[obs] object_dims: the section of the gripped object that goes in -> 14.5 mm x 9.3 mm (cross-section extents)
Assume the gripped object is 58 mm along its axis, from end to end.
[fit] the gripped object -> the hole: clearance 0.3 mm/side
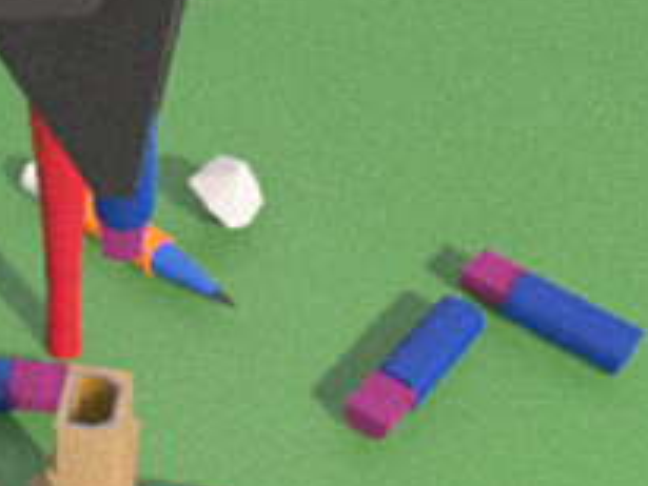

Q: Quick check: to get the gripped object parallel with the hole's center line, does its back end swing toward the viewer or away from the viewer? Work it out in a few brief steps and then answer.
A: If it were straight, the gripped object would be seen about 48° from end-on
It's seen about 28° from end-on
Its back end leans 48 - 28 = 20° toward the viewer, so its lower end points away from the viewer
=> Away
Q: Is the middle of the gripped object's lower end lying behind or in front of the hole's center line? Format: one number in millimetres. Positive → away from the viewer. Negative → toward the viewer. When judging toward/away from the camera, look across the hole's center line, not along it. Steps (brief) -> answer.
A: Lower end at [127, 234], hole at [94, 400]
Gap along the axis ≈ 16.9 mm
Pushed straight in, it lands at [124, 285]
Its miss has a component of 116.4 px away from the viewer
Scale that way ≈ 3.06 px/mm
Offset = 116.4 / 3.06 = 38.0 mm
=> 38.0
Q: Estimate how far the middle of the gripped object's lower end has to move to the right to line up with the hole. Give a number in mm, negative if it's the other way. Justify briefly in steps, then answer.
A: Lower end at [127, 234], hole at [94, 400]
Gap along the axis ≈ 16.9 mm
Pushed straight in, it lands at [124, 285]
Its miss has a component of 25.5 px to the right
Scale that way ≈ 4.16 px/mm
Offset = 25.5 / 4.16 = 6.1 mm
=> -6.1
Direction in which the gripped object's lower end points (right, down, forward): [0.06, 0.29, 0.95]
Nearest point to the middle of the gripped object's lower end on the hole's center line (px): [95, 351]
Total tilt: 20°
